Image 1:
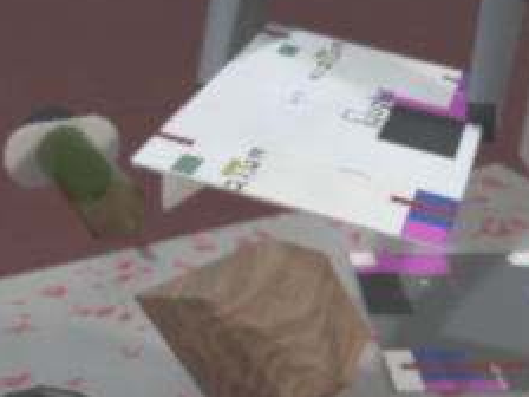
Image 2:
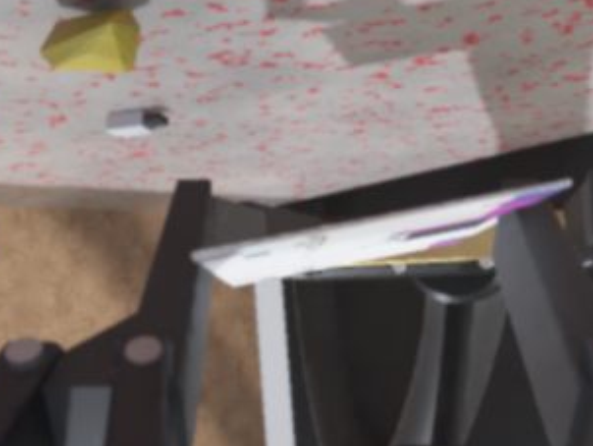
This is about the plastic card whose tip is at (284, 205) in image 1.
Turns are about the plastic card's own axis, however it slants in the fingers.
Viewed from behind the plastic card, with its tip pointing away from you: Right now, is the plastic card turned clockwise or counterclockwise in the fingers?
Counterclockwise

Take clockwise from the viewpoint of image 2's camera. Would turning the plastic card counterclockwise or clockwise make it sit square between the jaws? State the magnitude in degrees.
Clockwise, 11.0°

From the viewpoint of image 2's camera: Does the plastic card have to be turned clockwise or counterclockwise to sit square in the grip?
Clockwise

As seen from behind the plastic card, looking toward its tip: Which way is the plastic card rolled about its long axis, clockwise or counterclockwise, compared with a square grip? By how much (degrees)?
Counterclockwise, 11.0°
